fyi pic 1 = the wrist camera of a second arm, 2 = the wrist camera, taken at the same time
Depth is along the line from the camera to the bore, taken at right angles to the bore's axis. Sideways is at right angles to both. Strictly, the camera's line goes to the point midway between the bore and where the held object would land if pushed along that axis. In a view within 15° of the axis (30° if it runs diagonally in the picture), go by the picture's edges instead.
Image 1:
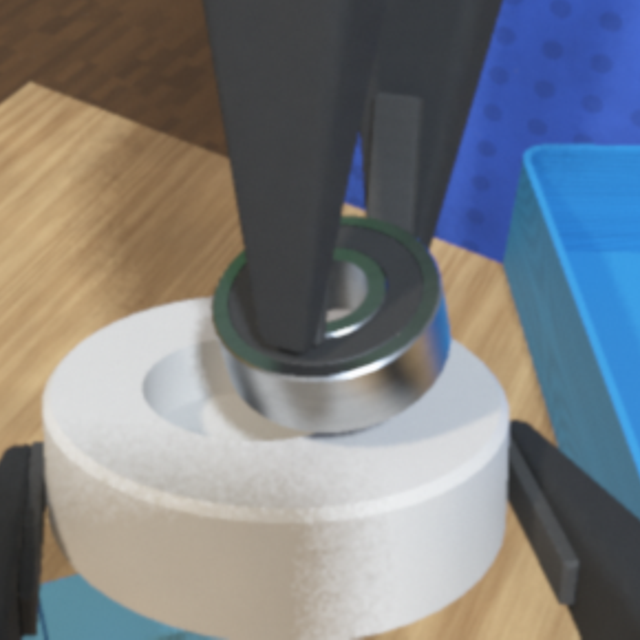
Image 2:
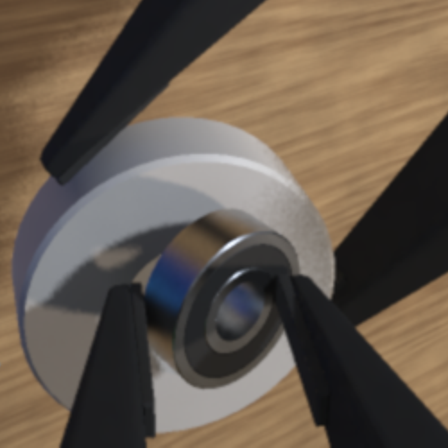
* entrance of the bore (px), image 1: (251, 384)
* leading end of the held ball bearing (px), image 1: (335, 340)
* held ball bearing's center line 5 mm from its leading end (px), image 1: (329, 312)
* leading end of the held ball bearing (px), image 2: (207, 284)
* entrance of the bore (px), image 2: (195, 309)
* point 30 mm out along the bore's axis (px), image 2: (245, 428)
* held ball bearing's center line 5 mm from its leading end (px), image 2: (225, 299)
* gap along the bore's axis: 0.0092 m
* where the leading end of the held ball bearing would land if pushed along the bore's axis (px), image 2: (193, 254)
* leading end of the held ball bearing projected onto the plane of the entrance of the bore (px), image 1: (335, 406)
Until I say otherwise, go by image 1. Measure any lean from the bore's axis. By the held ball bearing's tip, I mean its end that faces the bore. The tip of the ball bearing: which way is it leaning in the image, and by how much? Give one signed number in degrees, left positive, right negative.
-11°
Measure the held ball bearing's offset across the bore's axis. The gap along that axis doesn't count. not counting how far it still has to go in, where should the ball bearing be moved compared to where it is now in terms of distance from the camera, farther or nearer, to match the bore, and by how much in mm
farther, 5.5 mm
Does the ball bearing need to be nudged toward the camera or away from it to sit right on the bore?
Away from it
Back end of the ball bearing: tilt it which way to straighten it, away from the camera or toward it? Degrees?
Away from the camera, 21°
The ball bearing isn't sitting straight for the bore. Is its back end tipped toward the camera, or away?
Toward
